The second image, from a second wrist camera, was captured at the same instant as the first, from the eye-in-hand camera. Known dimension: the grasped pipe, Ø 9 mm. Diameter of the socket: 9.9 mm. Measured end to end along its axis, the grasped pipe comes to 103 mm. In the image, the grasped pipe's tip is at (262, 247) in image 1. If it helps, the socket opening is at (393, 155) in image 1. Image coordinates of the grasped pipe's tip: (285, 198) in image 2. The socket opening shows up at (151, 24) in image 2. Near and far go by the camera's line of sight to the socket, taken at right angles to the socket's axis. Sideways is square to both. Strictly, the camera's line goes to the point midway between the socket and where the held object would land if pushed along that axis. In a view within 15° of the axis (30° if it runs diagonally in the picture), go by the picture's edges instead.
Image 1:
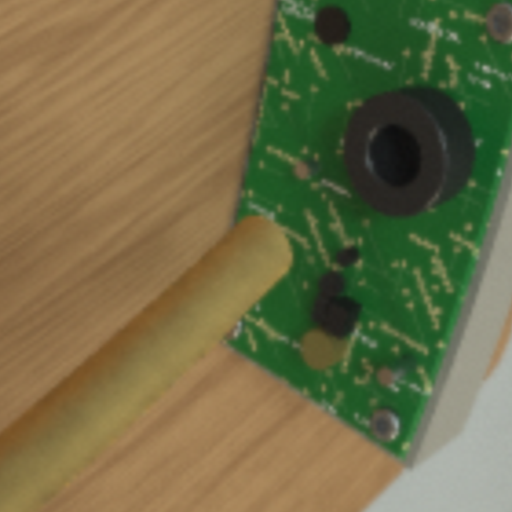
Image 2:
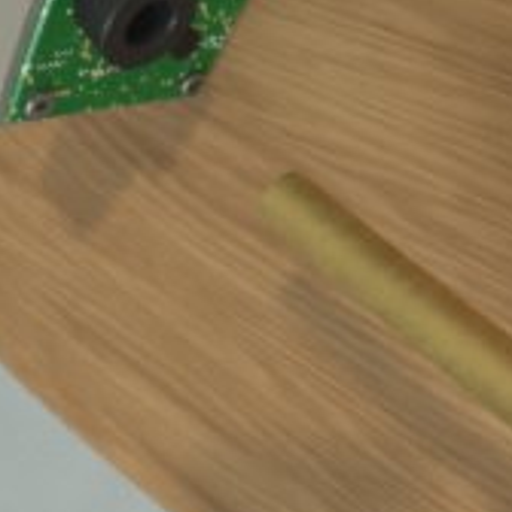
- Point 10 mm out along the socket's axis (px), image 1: (362, 165)
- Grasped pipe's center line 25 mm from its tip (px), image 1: (154, 350)
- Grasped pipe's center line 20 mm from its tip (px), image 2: (373, 271)
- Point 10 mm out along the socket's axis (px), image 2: (180, 60)
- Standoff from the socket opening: 45.4 mm
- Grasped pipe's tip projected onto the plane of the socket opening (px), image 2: (128, 13)
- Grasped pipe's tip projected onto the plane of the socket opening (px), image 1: (421, 186)
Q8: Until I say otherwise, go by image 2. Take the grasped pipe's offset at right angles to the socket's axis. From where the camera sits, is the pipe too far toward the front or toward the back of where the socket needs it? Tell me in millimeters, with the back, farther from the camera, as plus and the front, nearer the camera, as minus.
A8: -6.7 mm
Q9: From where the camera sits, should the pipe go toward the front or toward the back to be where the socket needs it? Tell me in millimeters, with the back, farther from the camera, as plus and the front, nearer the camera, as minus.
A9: +6.7 mm
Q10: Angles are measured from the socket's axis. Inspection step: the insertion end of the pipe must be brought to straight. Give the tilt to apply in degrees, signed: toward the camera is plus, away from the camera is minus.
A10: 16°
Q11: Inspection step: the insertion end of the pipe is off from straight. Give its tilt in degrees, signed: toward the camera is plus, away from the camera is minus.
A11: -16°
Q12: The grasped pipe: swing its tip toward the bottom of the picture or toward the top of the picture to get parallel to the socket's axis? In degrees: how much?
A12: 6° up
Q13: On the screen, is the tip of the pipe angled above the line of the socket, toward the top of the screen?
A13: No
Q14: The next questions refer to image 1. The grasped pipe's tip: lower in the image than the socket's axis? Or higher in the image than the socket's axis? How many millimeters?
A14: 6.1 mm lower
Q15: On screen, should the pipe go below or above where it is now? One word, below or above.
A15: above
